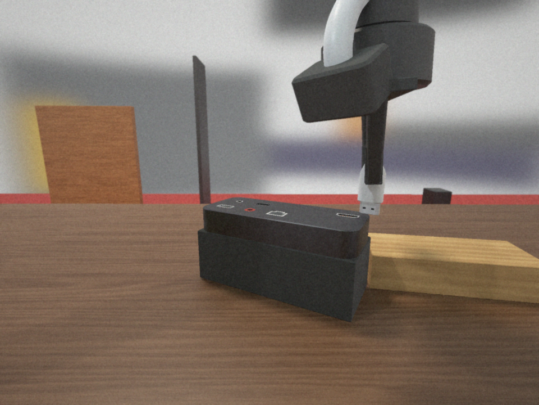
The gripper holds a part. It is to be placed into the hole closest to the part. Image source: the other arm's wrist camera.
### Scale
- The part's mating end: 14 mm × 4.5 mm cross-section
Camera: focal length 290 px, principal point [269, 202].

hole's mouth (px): [347, 215]
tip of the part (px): [368, 213]
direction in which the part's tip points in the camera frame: [-0.04, 0.99, 0.16]
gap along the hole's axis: 0.27 cm
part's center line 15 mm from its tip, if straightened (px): [370, 193]
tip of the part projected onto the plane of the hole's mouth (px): [368, 217]
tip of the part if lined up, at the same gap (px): [347, 212]
